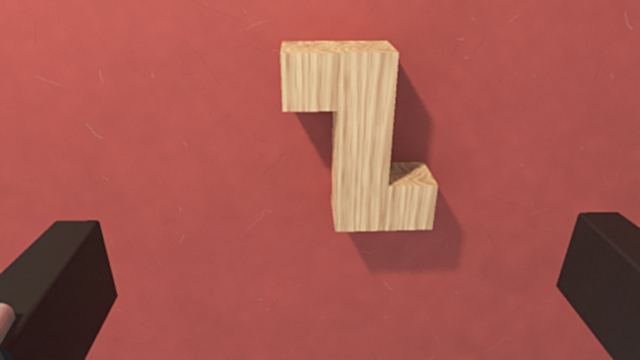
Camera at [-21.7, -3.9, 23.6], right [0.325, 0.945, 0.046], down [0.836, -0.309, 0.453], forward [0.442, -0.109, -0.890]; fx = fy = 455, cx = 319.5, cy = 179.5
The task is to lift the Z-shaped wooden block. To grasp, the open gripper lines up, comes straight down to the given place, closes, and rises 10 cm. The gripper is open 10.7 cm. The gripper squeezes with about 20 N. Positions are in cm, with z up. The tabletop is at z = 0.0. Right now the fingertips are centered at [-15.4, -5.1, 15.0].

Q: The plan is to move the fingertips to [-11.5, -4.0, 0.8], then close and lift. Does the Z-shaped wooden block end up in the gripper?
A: Yes

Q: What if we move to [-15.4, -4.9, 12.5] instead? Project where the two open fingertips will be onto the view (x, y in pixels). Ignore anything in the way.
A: [149, 203] and [529, 198]

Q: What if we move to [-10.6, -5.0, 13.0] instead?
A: [216, 337] and [551, 328]

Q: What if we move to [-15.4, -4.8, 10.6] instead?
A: [171, 171] and [505, 167]

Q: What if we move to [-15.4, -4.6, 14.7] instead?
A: [136, 246] and [584, 237]
